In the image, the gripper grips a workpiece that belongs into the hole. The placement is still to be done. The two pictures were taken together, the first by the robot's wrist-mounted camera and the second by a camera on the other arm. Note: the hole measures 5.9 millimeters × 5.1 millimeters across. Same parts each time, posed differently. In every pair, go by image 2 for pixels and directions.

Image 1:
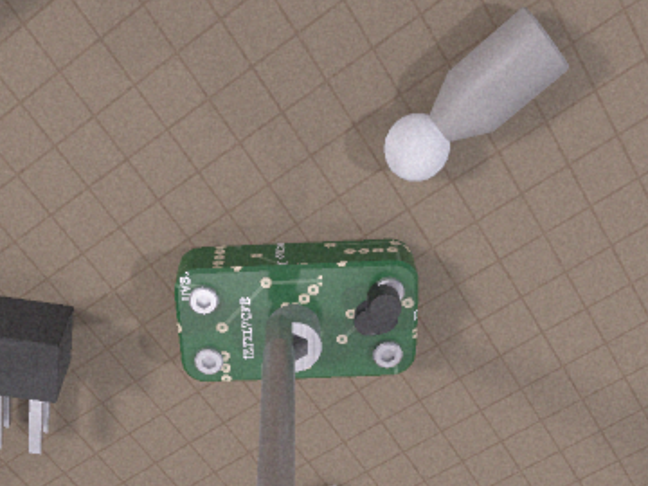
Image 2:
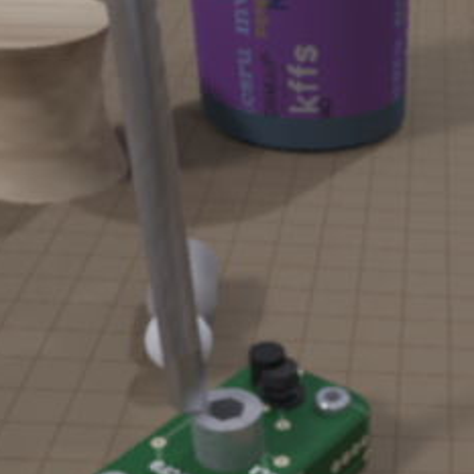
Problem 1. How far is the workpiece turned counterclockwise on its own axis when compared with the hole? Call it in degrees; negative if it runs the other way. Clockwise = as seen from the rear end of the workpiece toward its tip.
-3

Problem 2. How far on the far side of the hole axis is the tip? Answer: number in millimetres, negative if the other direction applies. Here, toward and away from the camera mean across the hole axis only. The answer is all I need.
1
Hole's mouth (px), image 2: (225, 408)
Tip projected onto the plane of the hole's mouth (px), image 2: (189, 406)

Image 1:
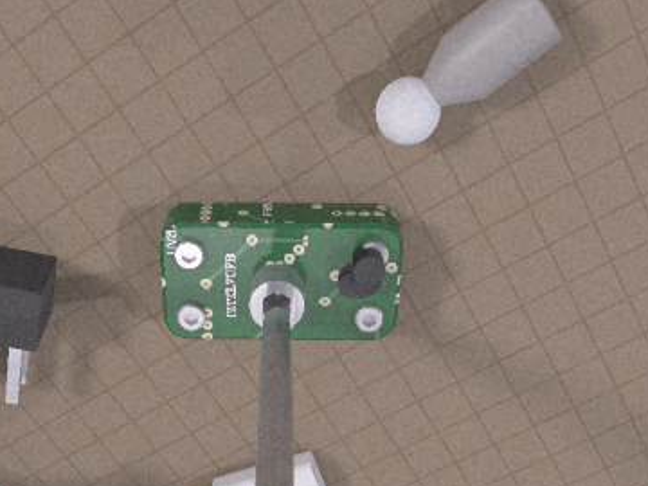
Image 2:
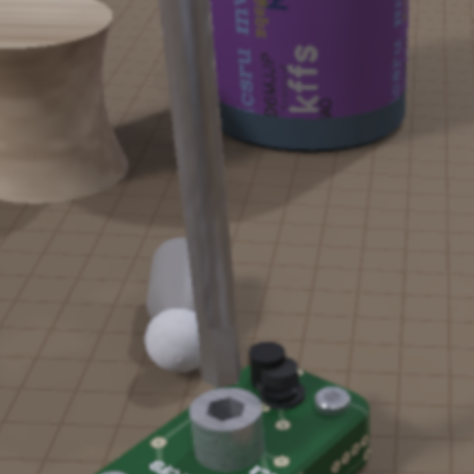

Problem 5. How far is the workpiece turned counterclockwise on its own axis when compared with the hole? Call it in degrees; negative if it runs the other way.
0

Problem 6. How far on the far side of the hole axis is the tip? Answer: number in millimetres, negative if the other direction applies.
0
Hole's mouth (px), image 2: (225, 408)
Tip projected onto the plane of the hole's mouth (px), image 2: (225, 408)

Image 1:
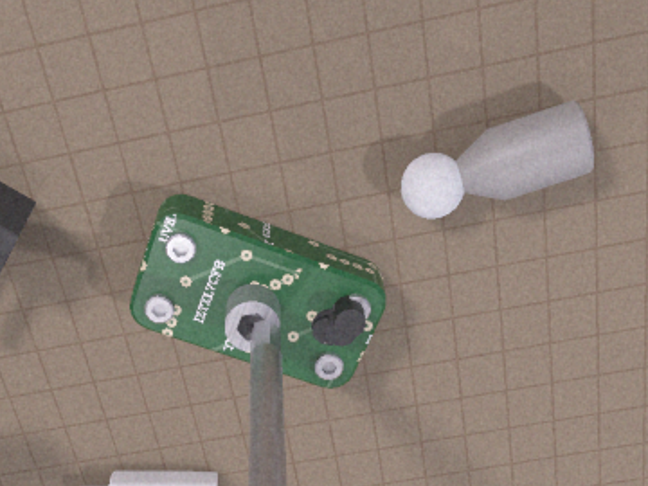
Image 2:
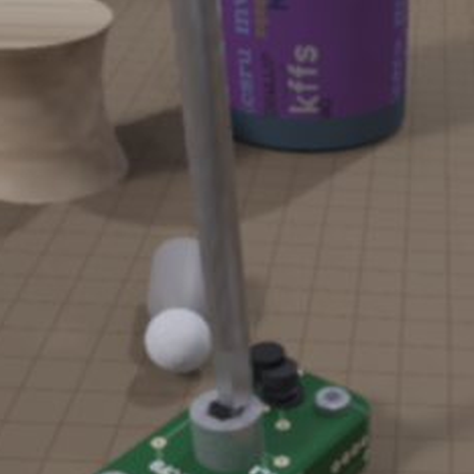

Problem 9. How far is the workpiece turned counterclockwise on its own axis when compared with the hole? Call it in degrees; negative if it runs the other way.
4

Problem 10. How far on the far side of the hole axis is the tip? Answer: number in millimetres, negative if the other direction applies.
2
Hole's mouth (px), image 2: (225, 408)
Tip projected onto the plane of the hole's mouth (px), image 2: (236, 400)

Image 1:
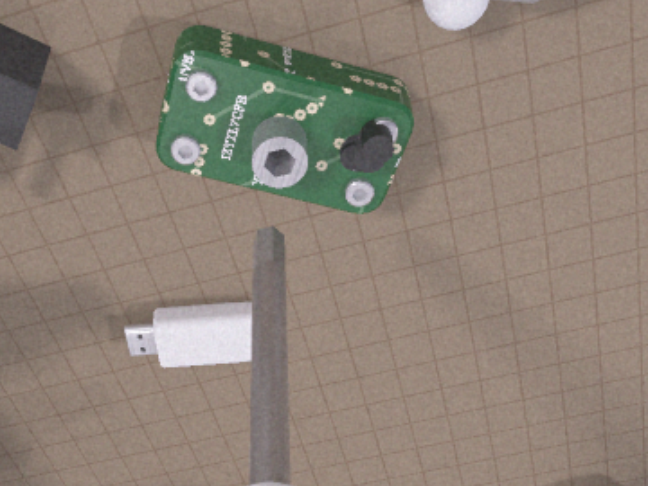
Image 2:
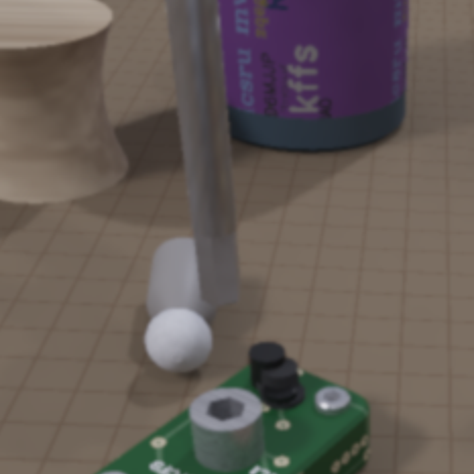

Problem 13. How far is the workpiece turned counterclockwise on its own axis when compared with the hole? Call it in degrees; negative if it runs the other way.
2

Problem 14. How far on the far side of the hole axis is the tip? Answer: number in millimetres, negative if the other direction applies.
-3
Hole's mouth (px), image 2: (225, 408)
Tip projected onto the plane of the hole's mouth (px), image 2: (233, 420)

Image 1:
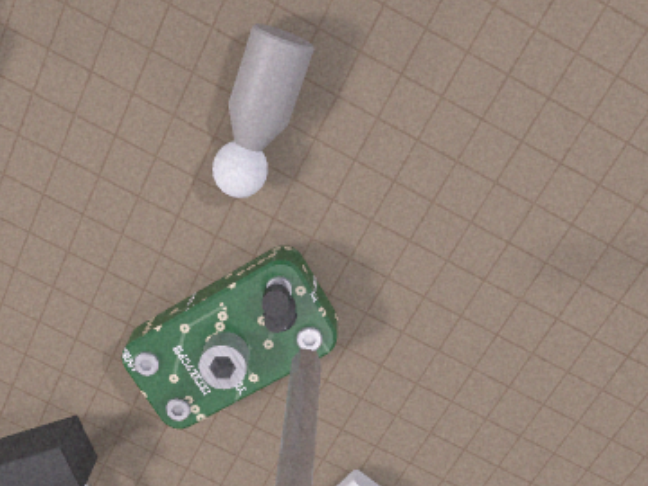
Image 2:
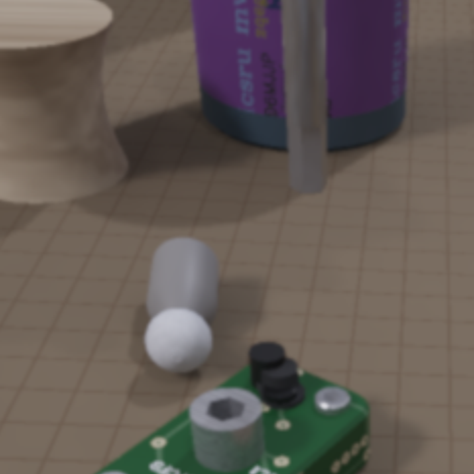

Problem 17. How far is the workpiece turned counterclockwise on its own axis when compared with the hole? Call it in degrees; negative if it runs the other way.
-9

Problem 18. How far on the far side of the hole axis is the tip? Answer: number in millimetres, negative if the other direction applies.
18
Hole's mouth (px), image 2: (225, 408)
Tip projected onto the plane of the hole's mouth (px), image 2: (313, 335)

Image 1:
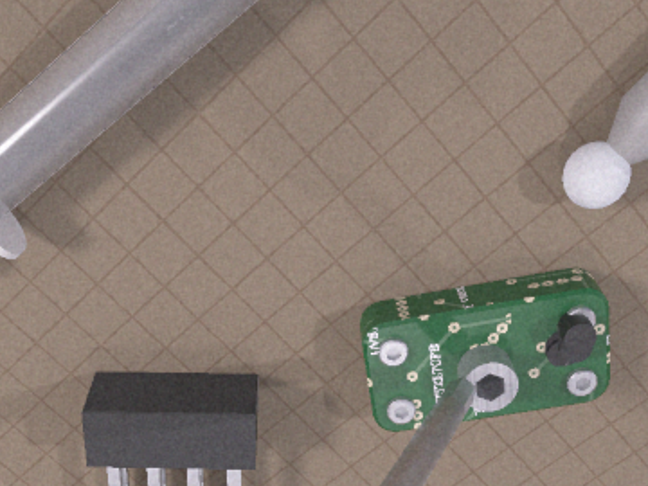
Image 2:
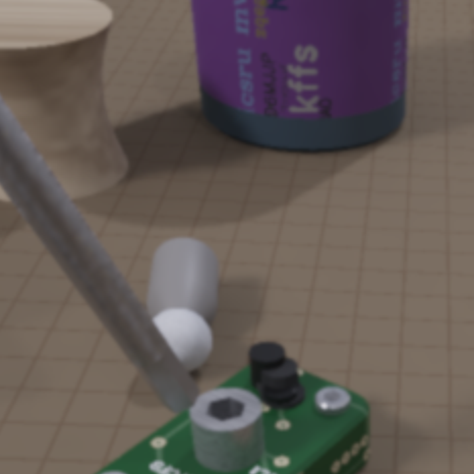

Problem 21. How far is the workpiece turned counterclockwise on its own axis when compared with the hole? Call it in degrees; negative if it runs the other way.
-11

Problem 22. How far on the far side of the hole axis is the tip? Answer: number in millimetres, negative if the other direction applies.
-2
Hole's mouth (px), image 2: (225, 408)
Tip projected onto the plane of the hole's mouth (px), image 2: (186, 421)
